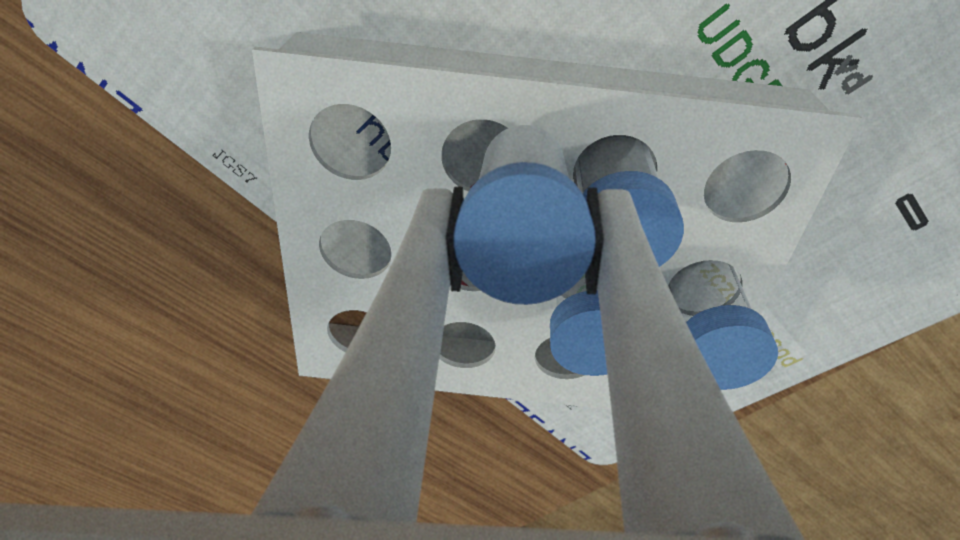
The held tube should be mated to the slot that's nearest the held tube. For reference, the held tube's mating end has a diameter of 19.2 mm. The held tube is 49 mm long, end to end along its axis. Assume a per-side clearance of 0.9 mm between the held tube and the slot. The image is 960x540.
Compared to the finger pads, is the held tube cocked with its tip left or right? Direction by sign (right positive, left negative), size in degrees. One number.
0
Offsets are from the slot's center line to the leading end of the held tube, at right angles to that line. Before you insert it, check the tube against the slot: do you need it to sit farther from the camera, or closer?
Farther
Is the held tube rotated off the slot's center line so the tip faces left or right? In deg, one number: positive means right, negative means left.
1
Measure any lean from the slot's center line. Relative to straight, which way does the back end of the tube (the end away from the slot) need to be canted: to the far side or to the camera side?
Far side
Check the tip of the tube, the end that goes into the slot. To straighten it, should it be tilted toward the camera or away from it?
Toward the camera
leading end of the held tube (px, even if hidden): (523, 164)
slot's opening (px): (482, 158)
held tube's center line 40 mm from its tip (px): (523, 223)
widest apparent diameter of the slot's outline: 83 px
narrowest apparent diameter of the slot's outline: 74 px
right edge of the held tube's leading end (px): (559, 167)
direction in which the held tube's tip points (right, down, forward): [0.07, -0.42, 0.91]
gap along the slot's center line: 7.8 mm
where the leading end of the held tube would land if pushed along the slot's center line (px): (524, 149)
